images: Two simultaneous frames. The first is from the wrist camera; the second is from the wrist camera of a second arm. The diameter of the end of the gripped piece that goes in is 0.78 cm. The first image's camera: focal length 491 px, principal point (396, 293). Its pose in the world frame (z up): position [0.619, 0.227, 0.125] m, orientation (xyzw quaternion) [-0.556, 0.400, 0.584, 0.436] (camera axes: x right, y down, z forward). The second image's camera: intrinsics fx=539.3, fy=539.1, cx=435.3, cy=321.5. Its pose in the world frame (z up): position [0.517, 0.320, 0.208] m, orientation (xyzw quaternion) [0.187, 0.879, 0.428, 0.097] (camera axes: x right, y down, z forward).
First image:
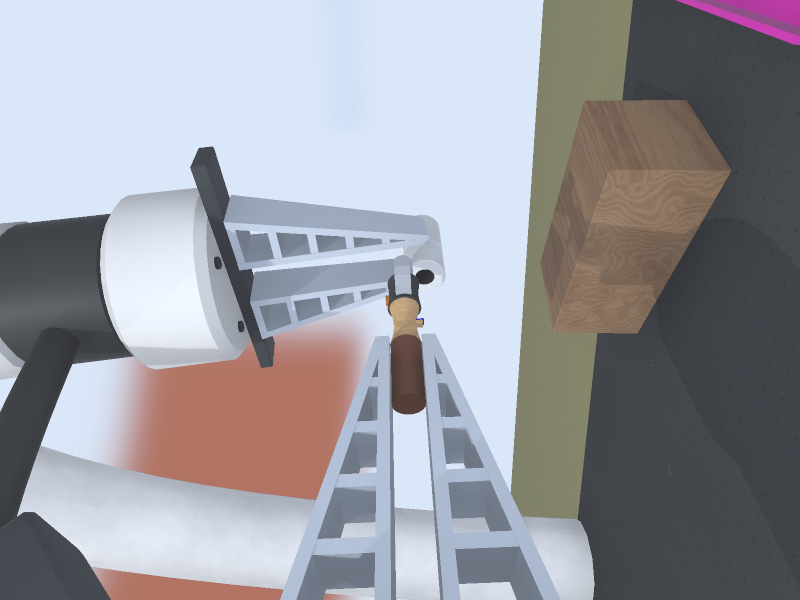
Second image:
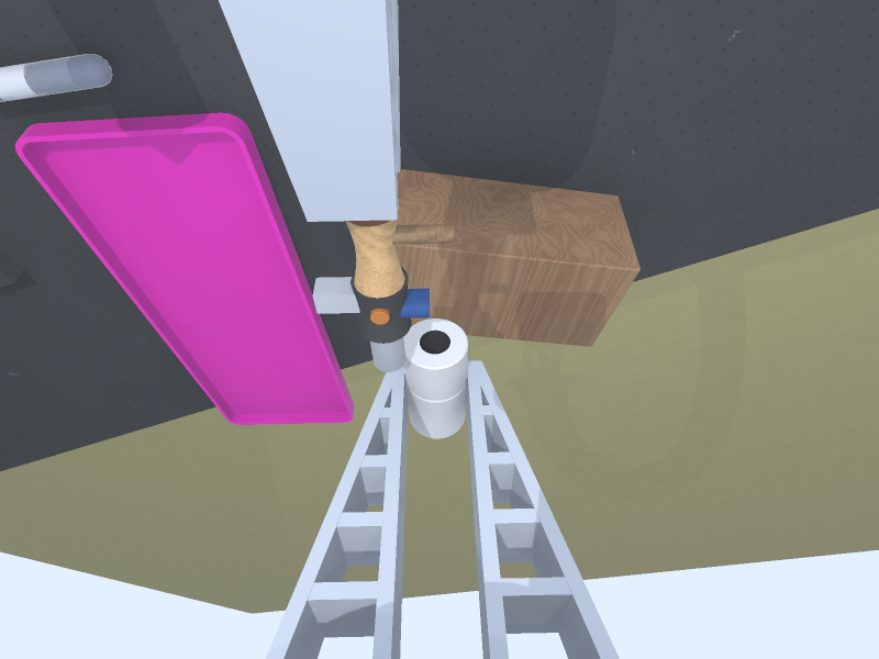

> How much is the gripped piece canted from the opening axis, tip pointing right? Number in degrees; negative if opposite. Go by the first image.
-1
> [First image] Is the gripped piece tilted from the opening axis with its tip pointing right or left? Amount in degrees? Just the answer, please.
1° left
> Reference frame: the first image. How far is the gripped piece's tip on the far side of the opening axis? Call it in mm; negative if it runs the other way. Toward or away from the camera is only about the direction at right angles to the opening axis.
-11
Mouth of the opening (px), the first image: (424, 277)
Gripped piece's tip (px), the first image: (402, 262)
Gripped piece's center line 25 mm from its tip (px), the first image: (404, 305)
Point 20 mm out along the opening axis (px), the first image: (427, 309)
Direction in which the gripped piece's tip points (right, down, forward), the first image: [-0.02, -0.65, 0.76]
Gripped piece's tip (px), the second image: (389, 360)
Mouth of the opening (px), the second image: (435, 342)
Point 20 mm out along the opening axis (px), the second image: (433, 286)
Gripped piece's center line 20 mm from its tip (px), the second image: (382, 302)
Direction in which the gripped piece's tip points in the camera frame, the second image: [0.02, 0.67, 0.74]
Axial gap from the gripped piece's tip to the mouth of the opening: 4 mm
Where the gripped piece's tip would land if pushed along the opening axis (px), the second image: (391, 370)
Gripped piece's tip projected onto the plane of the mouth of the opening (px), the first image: (402, 256)
